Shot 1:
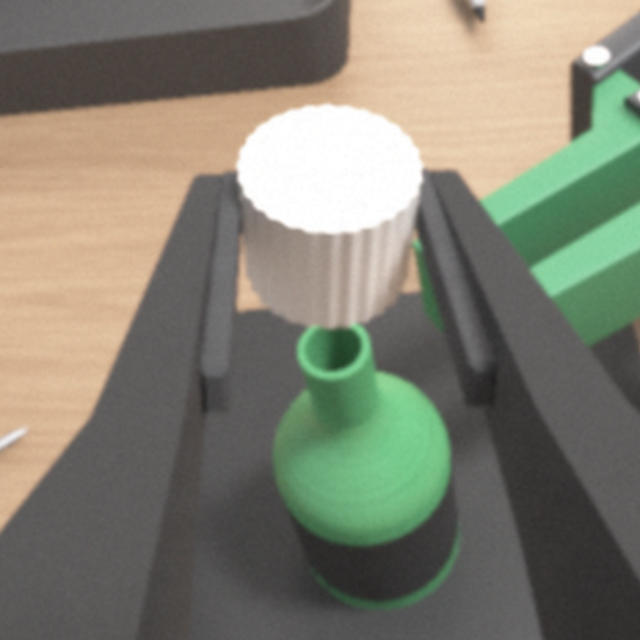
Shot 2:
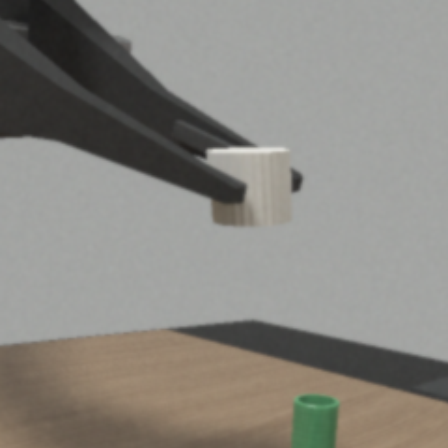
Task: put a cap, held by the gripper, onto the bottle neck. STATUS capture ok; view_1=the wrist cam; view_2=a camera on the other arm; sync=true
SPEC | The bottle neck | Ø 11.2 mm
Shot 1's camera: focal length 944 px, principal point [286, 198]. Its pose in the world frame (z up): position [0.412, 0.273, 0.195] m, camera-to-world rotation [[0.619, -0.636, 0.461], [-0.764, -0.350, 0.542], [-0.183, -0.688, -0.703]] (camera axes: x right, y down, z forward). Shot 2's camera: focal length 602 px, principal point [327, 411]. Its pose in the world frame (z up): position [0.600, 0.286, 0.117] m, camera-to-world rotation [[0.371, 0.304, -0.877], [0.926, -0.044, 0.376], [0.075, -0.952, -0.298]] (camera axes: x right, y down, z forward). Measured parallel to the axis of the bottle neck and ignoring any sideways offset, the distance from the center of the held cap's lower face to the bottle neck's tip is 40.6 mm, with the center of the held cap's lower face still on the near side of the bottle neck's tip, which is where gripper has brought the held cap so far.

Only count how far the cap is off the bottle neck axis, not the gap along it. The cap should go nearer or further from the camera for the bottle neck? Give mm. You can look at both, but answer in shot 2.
Nearer, 5.4 mm.
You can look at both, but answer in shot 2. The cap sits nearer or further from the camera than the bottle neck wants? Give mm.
Further, 5.4 mm.
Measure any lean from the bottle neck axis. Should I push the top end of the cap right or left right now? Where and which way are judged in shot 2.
Right
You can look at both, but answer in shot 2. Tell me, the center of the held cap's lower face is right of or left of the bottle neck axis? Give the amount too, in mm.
17.4 mm left
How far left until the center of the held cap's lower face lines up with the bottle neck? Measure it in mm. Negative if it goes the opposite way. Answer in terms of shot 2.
-17.4
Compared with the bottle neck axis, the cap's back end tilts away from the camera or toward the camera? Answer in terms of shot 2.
Toward
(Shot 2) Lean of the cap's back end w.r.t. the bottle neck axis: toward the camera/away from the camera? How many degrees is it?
8° toward
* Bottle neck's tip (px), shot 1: [333, 347]
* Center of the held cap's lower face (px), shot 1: [326, 262]
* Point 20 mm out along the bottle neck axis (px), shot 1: [311, 264]
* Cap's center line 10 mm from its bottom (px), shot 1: [328, 199]
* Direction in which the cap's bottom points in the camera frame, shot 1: [0.01, 0.70, 0.71]
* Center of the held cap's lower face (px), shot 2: [252, 220]
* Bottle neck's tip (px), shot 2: [316, 400]
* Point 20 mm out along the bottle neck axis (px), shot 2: [322, 318]
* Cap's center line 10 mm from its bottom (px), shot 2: [250, 173]
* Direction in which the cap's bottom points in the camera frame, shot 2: [0.01, 0.90, 0.44]
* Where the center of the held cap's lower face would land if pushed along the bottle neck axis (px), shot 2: [246, 390]
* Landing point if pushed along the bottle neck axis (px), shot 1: [370, 446]
